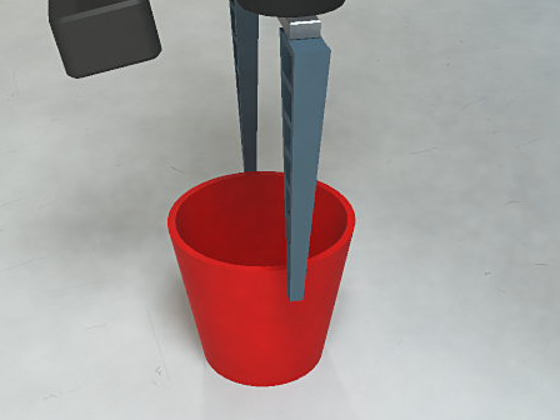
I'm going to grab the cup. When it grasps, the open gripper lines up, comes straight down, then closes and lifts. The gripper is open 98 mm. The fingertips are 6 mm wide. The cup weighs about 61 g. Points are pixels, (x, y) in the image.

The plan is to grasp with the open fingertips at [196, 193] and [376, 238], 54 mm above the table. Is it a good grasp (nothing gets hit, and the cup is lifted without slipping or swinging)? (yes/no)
no
